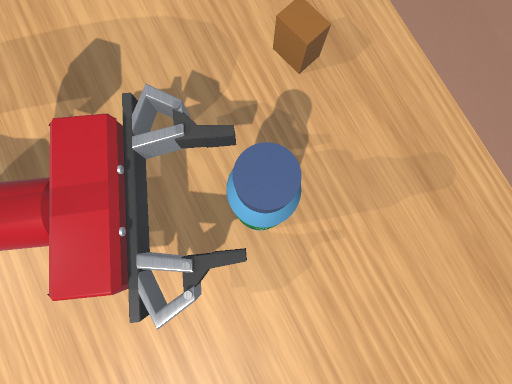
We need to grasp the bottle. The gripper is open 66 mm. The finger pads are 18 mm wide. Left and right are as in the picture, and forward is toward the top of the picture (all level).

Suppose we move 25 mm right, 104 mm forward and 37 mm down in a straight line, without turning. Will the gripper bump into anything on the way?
Yes.
